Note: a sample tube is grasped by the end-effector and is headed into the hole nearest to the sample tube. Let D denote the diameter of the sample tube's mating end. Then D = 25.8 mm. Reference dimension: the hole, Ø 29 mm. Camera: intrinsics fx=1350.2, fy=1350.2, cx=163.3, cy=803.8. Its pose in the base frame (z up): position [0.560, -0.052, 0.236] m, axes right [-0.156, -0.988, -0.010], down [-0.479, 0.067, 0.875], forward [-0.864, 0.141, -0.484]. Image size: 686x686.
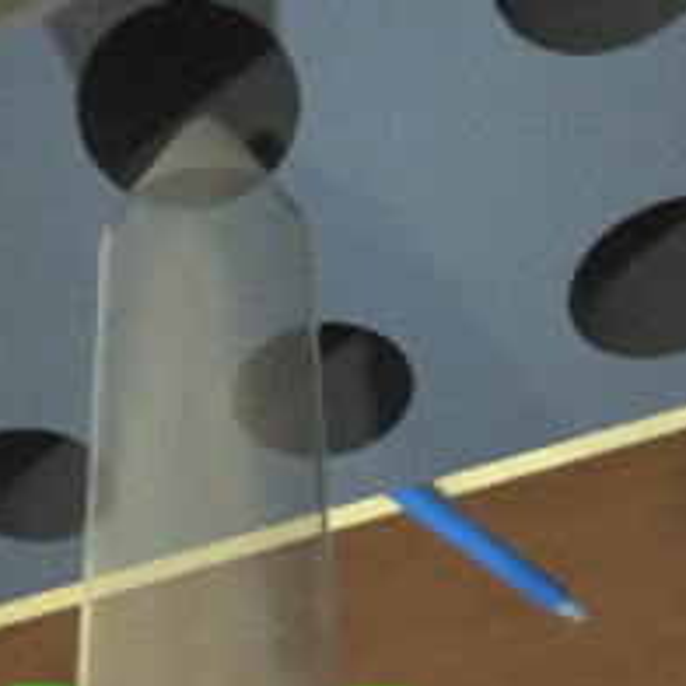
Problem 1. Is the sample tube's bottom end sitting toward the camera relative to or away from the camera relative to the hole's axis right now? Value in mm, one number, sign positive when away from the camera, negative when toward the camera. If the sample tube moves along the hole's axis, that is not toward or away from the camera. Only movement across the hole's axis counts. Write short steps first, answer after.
Tip at (205, 138), hole at (187, 112)
Gap along the axis ≈ 1.3 mm
Pushed straight in, it lands at (205, 132)
Its miss has a component of 20.7 px away from the camera
Scale that way ≈ 7.16 px/mm
Offset = 20.7 / 7.16 = 2.9 mm
Final answer: +2.9
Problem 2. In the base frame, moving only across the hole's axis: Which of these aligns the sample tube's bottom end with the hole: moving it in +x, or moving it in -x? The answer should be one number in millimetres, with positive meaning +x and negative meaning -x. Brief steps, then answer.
Move right ≈ -2.3 mm, along [-0.13, -0.99, 0.00]
Move away from the camera ≈ -2.9 mm, along [-0.99, 0.13, 0.00]
x: -2.3 × -0.13 + -2.9 × -0.99 = 3.2 mm
Final answer: +3.2
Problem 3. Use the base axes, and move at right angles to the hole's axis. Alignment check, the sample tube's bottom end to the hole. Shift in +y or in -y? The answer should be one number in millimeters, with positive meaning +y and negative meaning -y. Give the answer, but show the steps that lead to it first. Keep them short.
Move right ≈ -2.3 mm, along [-0.13, -0.99, 0.00]
Move away from the camera ≈ -2.9 mm, along [-0.99, 0.13, 0.00]
y: -2.3 × -0.99 + -2.9 × 0.13 = 1.9 mm
Final answer: +1.9
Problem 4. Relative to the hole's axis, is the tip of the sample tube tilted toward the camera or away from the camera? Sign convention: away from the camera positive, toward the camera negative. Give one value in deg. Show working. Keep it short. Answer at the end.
Tip at (205, 138)
50 mm back along its center line: (207, 423)
If it were straight, that would be at (208, 423)
The difference has a component of 0.3 px away from the camera
At about 6.53 px/mm, that's 0.3 / 6.53 = 0.0 mm
Its tail end leans asin(0.0 / 50) = 0° that way
Final answer: 0
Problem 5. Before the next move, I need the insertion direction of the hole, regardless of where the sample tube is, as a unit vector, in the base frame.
[0.00, 0.00, -1.00]
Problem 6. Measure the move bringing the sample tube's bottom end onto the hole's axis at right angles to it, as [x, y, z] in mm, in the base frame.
[3.2, 1.9, 0.0]
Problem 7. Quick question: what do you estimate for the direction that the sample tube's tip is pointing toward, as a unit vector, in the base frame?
[0.00, 0.00, -1.00]
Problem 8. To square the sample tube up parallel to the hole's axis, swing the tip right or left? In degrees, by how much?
0 degrees
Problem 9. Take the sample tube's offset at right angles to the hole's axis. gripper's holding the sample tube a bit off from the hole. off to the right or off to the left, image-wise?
to the right
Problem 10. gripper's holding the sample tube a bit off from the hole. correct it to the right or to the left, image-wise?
to the left
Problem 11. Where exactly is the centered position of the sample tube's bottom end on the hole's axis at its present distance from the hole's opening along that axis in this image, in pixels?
(187, 118)
